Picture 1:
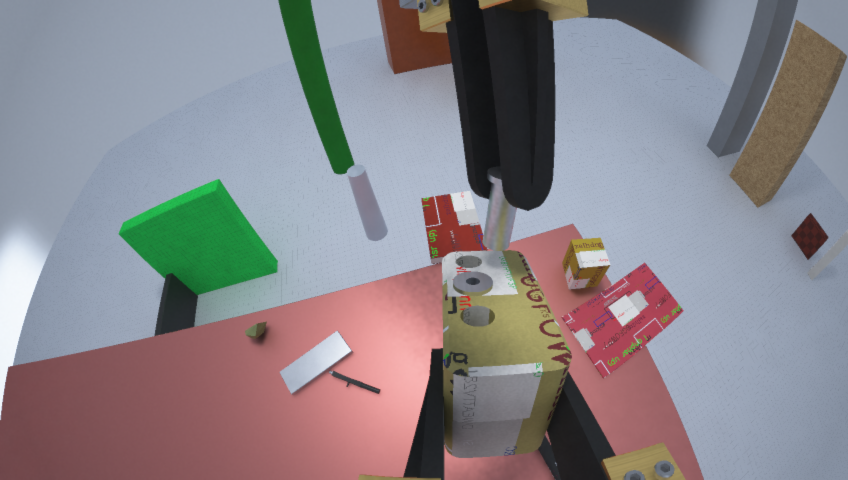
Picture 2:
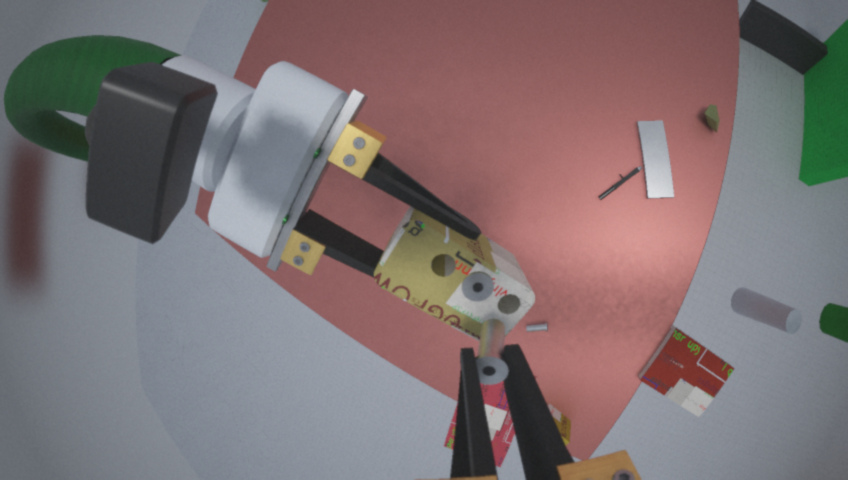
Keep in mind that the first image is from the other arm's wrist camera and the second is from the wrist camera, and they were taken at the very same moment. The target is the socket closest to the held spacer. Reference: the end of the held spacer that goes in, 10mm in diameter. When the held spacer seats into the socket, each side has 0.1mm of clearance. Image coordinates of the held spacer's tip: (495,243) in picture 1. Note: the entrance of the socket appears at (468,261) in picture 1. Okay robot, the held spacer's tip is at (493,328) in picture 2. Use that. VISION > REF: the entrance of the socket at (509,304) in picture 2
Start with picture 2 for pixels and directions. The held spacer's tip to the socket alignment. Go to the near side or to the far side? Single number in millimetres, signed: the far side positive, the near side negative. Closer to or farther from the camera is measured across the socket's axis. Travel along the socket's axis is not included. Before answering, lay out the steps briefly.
Picture 2: tip at (493,328), socket at (509,304)
Picture 1: tip at (495,243), socket at (468,261)
Let g be the gap along the axis, d the offset away from picture 2's camera, and s the offset to the right in picture 2
s ≈ -9.3 mm
In picture 2 it looks 7.5 mm out along the axis: 0.54 g + 0.84 d + 0.05 s = 7.5
In picture 1 it looks 6.8 mm out along the axis: 0.88 g + 0.39 d + 0.26 s = 6.8
Solving: g = 8.8 mm, d = 3.8 mm
So: -3.8

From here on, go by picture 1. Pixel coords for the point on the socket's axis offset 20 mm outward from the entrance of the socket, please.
(469,212)

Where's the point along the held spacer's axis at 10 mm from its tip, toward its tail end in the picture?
(500,219)

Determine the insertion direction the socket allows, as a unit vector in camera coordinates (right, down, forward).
[0.04, 0.91, 0.40]

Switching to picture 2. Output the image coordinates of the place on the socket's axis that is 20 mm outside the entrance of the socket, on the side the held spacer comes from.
(517,330)

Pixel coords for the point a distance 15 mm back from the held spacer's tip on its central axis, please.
(491,350)

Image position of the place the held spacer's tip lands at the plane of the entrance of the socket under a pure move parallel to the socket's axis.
(490,317)

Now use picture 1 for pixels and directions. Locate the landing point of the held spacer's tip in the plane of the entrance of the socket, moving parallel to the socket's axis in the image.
(494,264)
